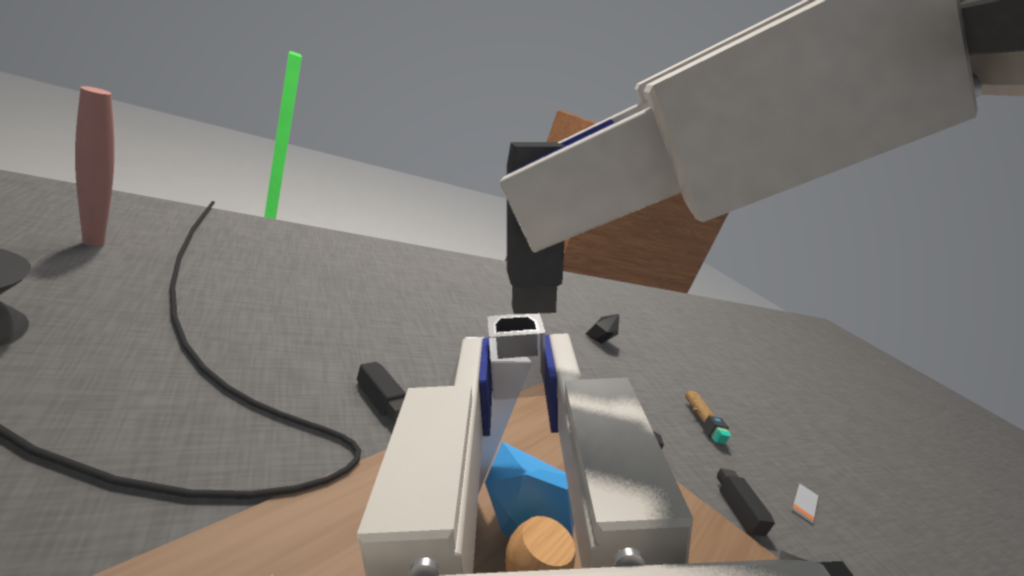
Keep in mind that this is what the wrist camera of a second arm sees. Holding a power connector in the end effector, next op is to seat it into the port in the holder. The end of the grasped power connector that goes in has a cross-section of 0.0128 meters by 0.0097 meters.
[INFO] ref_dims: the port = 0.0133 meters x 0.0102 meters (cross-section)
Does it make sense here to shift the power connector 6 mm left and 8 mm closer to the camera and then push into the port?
Not yet. That move goes the wrong way. Tilt the power connector's rear end 3° left, pivoting on its leading end. Move the power connector 6 mm left and 8 mm farther from the camera. Then guide it straight in.
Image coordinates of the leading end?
[532, 307]
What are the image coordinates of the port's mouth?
[515, 324]
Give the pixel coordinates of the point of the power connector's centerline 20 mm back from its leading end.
[534, 244]
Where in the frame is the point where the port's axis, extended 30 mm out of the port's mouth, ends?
[511, 236]
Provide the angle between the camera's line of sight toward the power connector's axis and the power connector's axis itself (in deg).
66
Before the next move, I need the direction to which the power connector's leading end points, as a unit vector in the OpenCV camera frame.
[-0.01, 0.93, 0.37]
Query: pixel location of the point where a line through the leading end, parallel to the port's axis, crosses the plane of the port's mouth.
[533, 334]
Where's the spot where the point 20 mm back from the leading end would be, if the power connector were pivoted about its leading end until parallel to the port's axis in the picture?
[530, 245]
